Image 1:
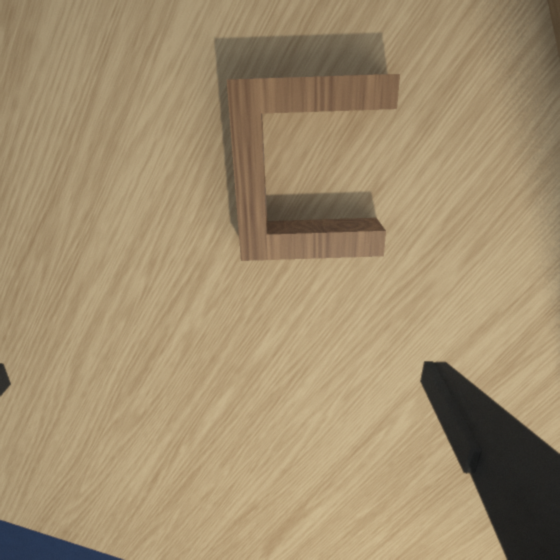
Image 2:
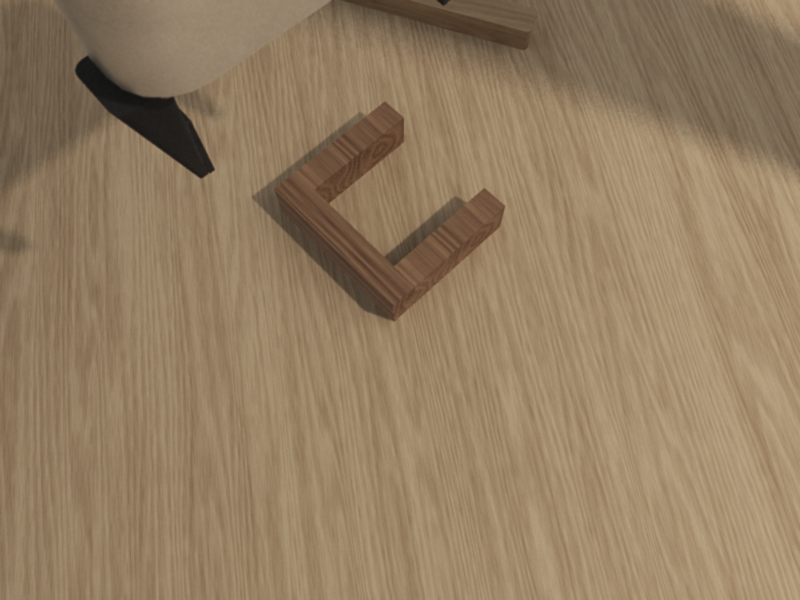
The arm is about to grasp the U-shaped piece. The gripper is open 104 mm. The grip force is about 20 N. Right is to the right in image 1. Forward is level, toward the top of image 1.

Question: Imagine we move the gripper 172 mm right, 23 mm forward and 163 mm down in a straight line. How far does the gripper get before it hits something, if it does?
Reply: All the way
